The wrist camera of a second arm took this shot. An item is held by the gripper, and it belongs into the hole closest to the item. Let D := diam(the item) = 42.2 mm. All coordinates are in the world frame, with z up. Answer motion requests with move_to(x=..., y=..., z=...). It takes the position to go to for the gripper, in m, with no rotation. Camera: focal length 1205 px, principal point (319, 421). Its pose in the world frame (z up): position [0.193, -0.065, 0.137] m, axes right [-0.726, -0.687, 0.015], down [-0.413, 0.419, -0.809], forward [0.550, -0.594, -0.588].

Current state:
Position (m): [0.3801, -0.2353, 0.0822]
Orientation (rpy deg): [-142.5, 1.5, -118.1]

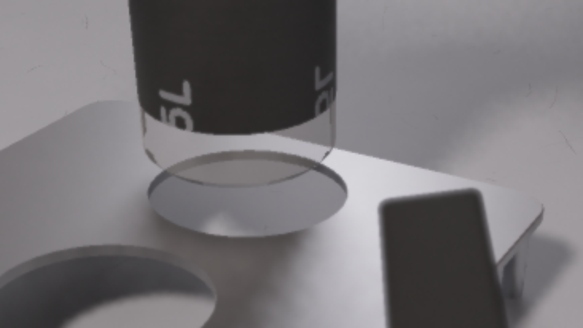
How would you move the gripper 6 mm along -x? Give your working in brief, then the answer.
Now at [0.3801, -0.2353, 0.0822]
Move by [-0.0060, 0.0000, 0.0000]
x: 0.3801 - 0.0060 = 0.3741
y: -0.2353 + 0.0000 = -0.2353
z: 0.0822 + 0.0000 = 0.0822
Final answer: move_to(x=0.3741, y=-0.2353, z=0.0822)
